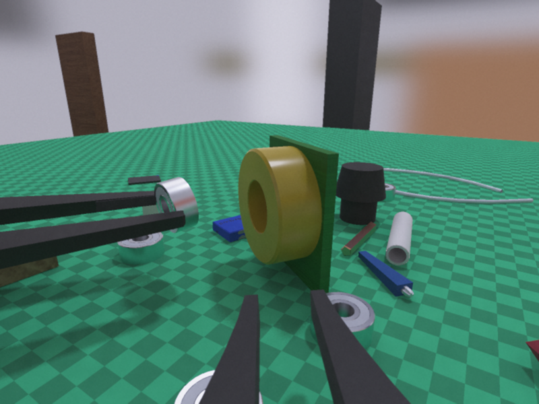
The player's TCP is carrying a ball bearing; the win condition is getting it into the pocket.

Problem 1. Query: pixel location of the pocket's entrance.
[256, 206]
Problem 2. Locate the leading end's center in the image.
[185, 201]
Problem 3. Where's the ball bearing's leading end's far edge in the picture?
[177, 204]
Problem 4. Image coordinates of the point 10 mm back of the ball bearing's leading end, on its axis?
[166, 208]
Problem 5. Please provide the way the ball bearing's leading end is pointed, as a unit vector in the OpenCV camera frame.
[0.77, -0.31, 0.56]
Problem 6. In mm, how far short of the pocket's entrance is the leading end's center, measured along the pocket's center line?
31.4 mm
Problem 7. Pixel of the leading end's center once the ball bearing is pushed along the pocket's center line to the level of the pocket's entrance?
[246, 194]
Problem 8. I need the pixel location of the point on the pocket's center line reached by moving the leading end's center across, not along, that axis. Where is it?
[192, 215]
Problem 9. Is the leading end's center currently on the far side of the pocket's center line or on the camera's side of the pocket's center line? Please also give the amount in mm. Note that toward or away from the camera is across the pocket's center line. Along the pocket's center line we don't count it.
13.6 mm to the far side
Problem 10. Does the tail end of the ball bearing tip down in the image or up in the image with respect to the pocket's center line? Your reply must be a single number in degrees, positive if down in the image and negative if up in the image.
12
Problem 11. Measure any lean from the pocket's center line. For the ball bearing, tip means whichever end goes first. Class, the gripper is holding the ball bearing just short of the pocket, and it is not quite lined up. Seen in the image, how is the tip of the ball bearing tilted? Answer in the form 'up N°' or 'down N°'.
up 12°
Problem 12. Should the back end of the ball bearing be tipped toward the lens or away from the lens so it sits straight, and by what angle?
Away from the lens, 13°
